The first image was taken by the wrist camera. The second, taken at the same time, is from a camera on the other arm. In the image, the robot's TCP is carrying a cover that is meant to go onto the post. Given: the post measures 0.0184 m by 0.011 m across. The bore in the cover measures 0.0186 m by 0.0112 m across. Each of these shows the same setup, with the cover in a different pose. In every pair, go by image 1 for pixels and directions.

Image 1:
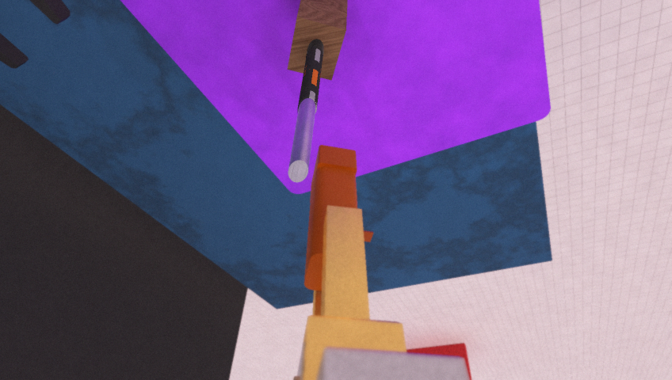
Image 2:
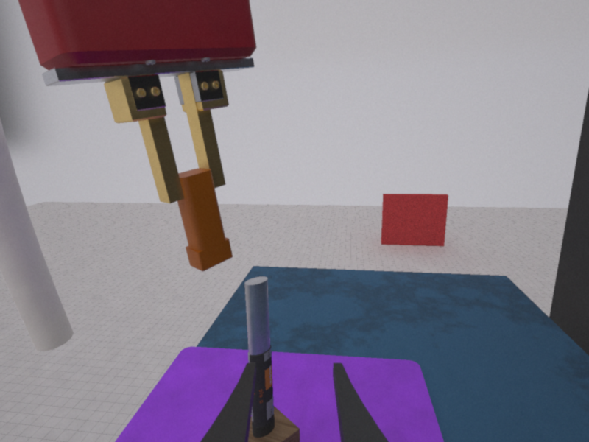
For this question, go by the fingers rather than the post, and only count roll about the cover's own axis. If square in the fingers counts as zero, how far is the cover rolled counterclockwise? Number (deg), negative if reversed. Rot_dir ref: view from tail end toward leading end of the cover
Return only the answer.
-3
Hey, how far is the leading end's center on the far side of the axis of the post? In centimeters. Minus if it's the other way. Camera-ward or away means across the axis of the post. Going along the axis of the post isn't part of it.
-2.4
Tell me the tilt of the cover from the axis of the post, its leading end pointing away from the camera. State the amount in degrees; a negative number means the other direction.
8
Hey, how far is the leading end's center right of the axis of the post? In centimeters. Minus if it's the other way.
1.8

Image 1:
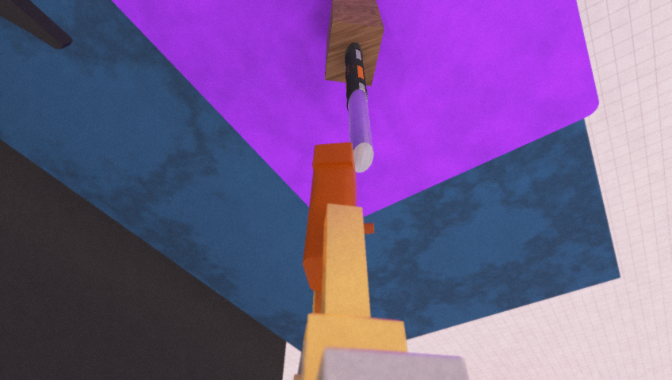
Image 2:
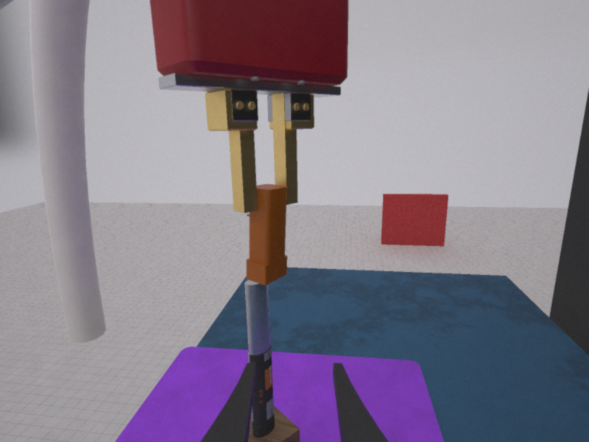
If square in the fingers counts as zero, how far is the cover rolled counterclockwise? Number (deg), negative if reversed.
15
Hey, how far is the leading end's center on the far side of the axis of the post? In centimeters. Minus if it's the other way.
-0.2
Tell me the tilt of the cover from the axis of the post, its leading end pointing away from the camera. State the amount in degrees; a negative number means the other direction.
-3
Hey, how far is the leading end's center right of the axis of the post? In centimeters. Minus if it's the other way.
-1.3

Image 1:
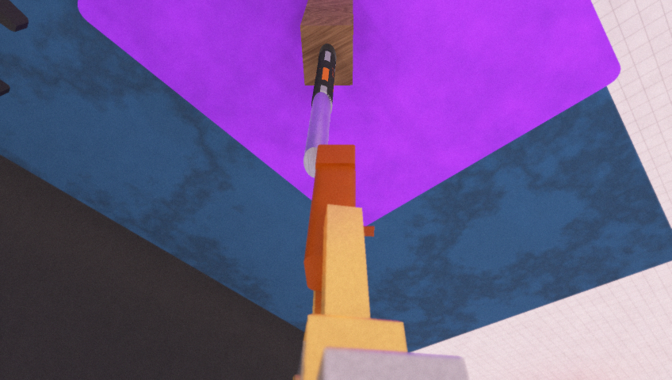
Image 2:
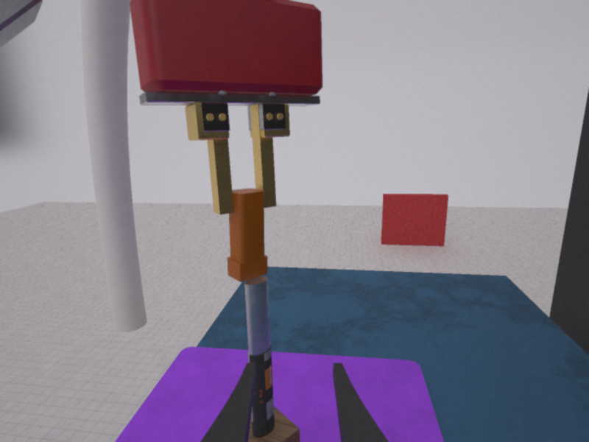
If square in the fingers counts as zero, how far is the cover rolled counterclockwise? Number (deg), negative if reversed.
10
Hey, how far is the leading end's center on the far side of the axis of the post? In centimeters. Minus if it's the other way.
-0.1
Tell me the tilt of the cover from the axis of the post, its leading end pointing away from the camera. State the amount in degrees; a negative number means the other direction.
-2
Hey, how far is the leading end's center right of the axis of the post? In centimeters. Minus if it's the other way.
1.1
